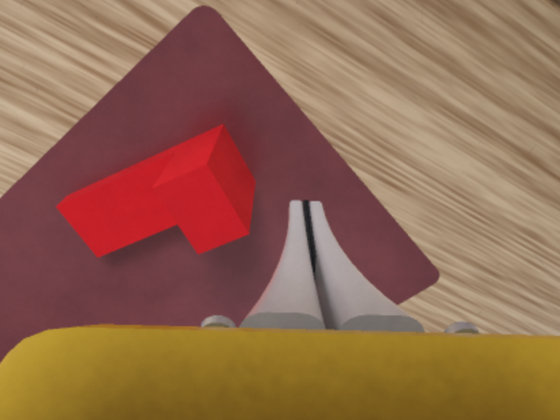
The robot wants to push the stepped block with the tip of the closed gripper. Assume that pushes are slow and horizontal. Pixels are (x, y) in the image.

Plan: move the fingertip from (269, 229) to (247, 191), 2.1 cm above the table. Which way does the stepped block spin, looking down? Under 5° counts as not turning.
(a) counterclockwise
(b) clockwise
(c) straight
a
